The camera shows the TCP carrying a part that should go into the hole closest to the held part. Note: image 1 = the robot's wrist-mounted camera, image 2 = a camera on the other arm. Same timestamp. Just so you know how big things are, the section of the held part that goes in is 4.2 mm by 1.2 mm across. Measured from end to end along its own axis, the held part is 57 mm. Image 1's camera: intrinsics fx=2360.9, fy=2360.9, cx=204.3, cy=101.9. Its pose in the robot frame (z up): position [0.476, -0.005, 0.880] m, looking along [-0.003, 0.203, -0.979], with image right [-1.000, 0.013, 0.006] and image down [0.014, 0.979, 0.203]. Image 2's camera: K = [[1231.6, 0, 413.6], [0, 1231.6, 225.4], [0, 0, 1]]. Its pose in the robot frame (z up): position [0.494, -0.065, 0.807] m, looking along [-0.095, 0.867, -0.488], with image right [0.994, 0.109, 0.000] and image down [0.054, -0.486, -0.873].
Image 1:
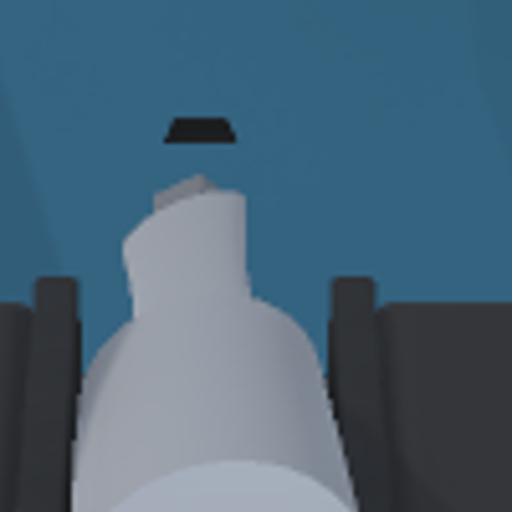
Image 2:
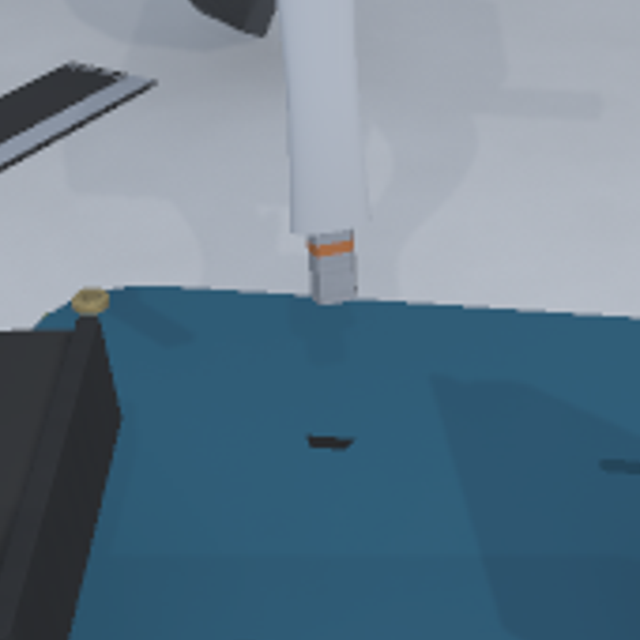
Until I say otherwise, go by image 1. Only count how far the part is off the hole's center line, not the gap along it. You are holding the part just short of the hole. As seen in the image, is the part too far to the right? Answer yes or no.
No

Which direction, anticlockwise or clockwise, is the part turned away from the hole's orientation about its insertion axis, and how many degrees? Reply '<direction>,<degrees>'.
anticlockwise,25

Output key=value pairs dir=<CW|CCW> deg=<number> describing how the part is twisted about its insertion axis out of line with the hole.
dir=CCW deg=25

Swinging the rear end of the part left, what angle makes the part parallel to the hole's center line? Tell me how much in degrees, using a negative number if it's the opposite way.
1
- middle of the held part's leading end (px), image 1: (181, 193)
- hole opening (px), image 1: (200, 131)
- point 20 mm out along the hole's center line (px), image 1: (201, 207)
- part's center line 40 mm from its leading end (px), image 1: (202, 423)
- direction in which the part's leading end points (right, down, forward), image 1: [-0.03, -0.20, 0.98]
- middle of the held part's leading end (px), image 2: (336, 299)
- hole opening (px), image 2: (329, 442)
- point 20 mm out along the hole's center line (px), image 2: (321, 266)
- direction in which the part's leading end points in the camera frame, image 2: [0.03, 0.87, 0.49]
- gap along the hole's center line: 16.6 mm
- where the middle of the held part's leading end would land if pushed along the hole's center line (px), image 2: (341, 443)
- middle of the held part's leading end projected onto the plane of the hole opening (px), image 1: (182, 131)

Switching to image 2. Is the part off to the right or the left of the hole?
It's off to the right.

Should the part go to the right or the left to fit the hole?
It should go to the left.

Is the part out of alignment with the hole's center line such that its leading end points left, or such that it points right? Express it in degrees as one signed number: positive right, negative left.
1

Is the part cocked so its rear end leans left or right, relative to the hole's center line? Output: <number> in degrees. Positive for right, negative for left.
-1
